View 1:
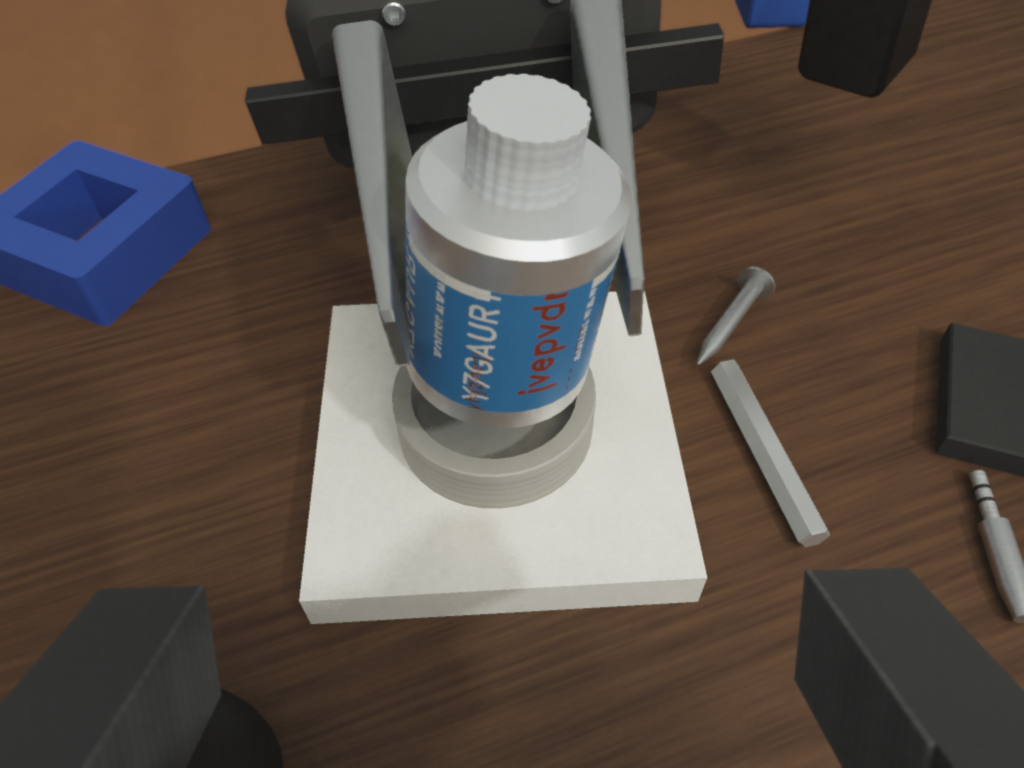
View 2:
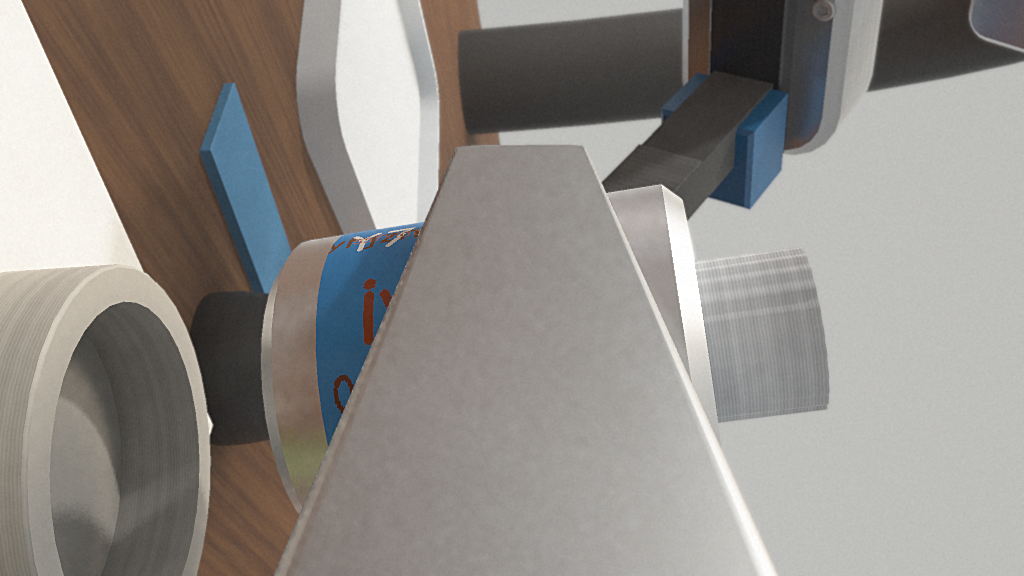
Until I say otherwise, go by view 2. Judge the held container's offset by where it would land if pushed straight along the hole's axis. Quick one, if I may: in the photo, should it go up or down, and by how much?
Down, 7 mm
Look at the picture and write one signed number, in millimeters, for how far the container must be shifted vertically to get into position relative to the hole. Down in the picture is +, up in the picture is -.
+7 mm
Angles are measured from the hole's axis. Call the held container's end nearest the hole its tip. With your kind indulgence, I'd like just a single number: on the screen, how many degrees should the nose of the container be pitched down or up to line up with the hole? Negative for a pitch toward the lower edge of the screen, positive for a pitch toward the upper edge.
+4°
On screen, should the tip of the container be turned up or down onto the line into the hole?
up
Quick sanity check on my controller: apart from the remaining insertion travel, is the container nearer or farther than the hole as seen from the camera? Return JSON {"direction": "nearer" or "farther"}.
{"direction": "farther"}
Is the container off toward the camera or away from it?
away
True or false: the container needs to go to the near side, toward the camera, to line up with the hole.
True
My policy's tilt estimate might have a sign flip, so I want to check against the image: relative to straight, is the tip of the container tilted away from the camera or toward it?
The tip is tilted away from the camera.
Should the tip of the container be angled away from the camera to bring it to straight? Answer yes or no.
no
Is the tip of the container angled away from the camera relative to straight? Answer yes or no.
yes
